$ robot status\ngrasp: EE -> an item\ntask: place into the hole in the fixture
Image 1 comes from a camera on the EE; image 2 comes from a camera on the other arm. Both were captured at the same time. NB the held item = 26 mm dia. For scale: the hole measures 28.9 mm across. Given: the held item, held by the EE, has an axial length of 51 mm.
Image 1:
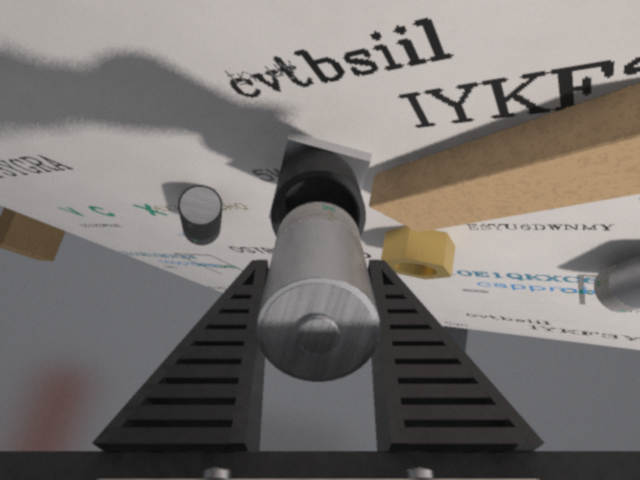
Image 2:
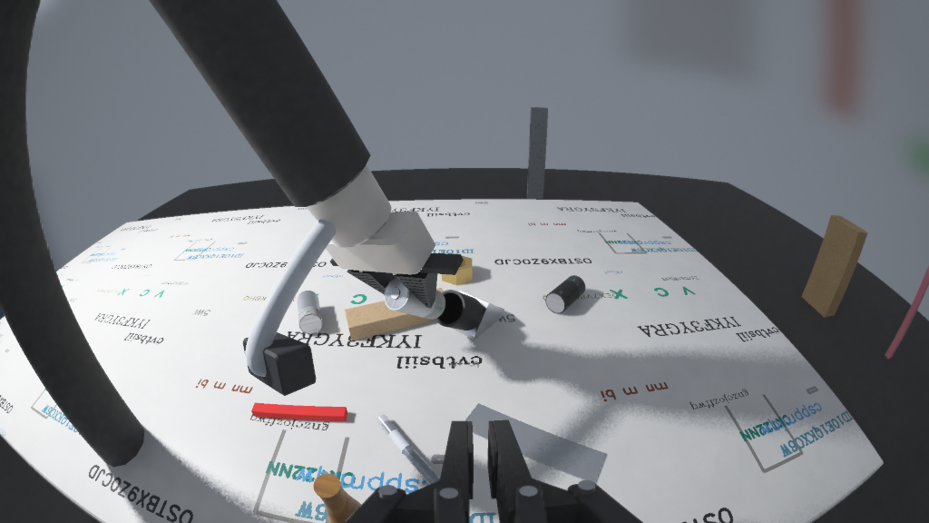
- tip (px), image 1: (318, 241)
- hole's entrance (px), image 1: (318, 217)
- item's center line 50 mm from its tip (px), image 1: (318, 333)
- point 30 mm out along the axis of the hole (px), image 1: (318, 250)
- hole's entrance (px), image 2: (448, 308)
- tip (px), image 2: (433, 304)
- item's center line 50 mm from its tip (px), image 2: (396, 293)
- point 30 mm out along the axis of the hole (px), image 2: (430, 302)
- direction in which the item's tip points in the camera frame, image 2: [0.50, 0.26, 0.83]
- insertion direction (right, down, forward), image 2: [0.50, 0.26, 0.83]
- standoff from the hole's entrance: 24.8 mm
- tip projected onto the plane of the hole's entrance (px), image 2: (448, 308)
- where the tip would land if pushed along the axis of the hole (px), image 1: (318, 215)
